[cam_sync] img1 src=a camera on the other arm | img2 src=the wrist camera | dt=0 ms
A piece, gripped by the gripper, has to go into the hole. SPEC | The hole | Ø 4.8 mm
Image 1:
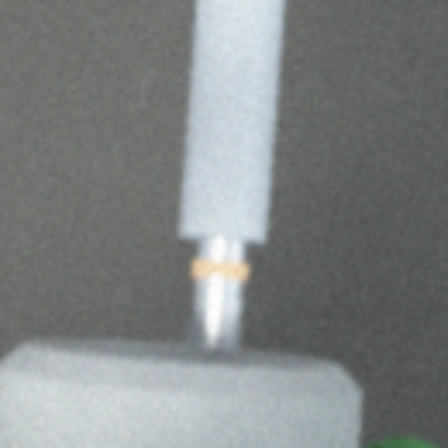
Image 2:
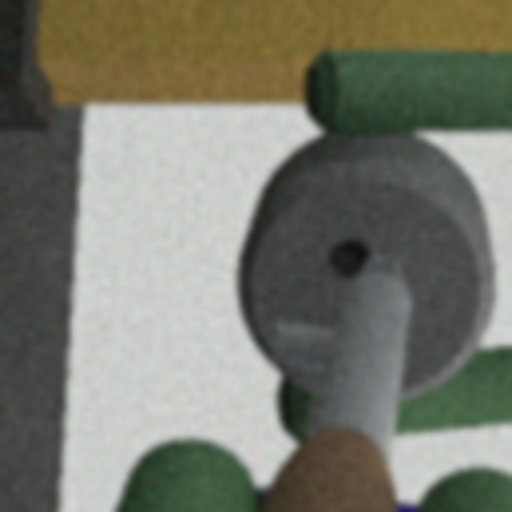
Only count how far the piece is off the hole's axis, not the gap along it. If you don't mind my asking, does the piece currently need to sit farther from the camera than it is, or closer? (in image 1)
farther
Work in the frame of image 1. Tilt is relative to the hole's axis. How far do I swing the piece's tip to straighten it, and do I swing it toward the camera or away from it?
4°, away from the camera
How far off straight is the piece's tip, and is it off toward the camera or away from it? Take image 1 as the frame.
4°, toward the camera
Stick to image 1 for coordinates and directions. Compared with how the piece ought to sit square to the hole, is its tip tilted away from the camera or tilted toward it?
Toward it
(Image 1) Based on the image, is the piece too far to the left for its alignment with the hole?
Yes
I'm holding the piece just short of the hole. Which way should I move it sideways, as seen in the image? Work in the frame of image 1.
Right.
